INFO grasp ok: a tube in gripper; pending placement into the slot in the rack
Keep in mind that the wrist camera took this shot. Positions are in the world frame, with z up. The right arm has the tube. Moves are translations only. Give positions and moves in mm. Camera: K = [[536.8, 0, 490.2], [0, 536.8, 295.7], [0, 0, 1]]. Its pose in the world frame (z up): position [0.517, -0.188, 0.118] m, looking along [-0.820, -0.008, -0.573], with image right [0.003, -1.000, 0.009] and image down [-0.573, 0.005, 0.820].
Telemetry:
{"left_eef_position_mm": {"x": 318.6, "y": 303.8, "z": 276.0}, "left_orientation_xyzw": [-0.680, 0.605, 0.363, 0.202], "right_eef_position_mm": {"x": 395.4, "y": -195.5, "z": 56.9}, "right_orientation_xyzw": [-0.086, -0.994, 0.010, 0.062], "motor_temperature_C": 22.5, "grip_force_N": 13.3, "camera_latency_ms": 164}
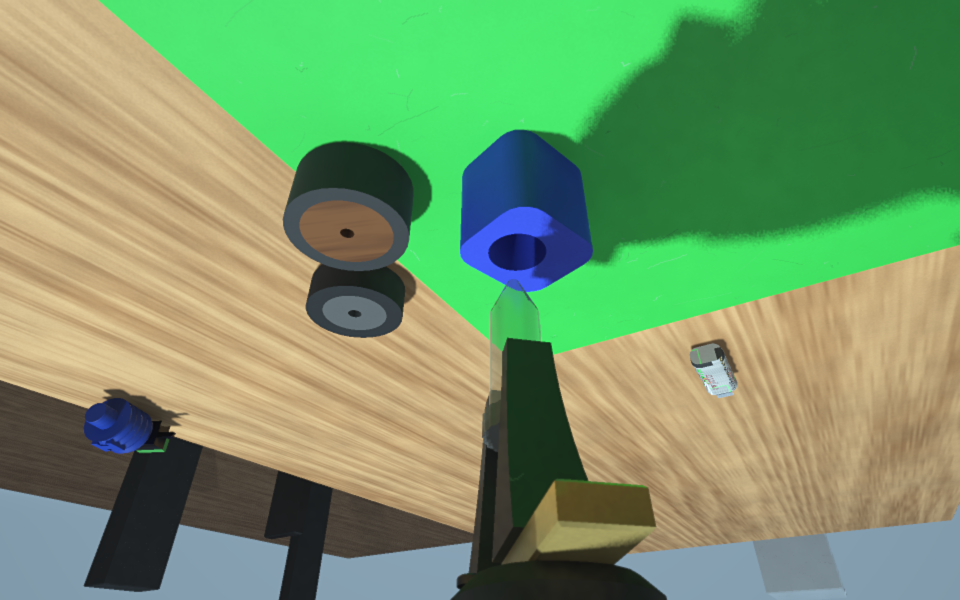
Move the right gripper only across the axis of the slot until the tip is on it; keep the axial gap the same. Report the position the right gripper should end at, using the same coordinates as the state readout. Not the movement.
{"x": 395.2, "y": -197.1, "z": 56.9}
